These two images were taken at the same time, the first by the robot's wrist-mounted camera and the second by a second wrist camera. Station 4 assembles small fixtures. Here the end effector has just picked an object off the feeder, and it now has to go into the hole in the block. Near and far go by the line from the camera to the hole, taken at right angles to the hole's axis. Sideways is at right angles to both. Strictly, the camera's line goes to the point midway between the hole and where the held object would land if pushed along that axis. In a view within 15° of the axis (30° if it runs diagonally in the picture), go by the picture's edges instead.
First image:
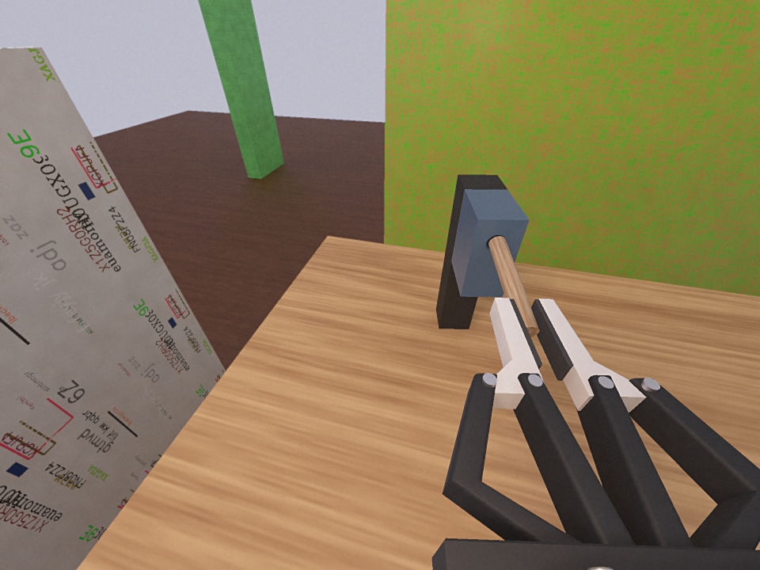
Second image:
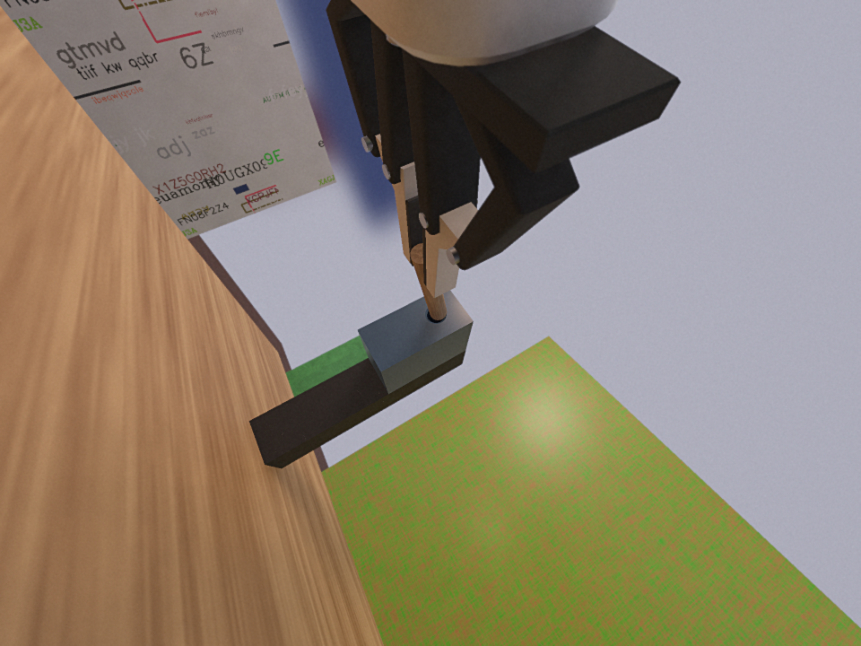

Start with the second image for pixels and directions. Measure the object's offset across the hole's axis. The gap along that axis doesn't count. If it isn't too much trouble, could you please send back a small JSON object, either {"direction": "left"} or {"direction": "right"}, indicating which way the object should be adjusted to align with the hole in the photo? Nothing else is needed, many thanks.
{"direction": "left"}

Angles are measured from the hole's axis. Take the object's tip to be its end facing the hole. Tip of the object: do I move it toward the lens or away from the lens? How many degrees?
Toward the lens, 6.6°

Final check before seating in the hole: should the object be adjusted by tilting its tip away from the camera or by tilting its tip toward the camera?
It should be adjusted by tilting its tip 6.6° toward the camera.

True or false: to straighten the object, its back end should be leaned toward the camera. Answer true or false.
false

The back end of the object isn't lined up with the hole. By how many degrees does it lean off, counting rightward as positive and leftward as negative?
-7.8°

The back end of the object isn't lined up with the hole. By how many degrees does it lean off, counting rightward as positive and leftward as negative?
-7.8°

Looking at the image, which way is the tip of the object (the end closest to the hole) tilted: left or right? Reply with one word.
right
